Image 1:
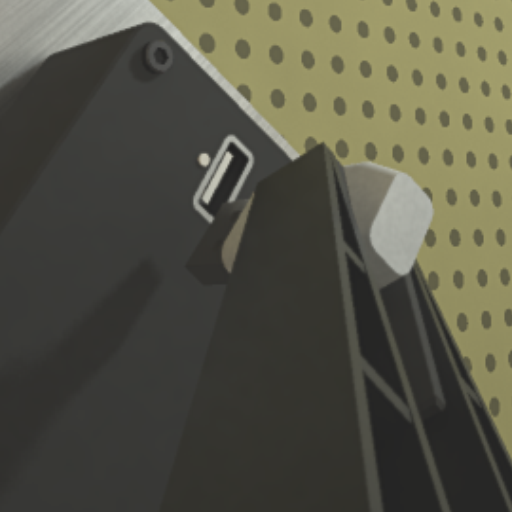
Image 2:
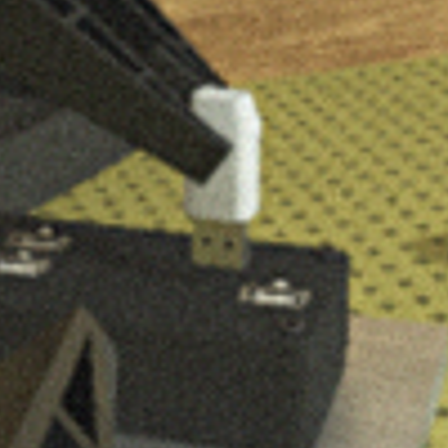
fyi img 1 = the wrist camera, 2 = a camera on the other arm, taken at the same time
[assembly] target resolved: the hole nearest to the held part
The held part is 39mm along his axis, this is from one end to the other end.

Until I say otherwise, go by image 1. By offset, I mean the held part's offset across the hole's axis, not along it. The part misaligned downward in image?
Yes

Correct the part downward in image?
No

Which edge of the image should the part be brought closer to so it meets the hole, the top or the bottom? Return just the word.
top

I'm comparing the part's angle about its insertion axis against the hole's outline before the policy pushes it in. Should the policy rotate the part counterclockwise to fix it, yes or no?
Yes.

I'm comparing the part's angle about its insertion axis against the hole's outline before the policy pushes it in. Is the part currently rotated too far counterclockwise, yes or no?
No.

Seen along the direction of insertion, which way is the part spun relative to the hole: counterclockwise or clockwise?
It's spun clockwise.

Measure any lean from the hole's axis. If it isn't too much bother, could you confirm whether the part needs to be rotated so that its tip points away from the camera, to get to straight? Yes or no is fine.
No

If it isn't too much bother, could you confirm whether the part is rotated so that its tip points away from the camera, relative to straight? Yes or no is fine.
Yes

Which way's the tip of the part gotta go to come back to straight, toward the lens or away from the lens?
Toward

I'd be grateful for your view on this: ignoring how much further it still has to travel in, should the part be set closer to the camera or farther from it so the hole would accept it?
farther

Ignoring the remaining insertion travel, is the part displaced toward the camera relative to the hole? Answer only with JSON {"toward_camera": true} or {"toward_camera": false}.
{"toward_camera": true}

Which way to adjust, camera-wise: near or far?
Far.

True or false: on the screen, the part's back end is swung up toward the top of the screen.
True

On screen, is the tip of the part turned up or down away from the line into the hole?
down

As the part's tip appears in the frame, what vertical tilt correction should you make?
Tip tilted up
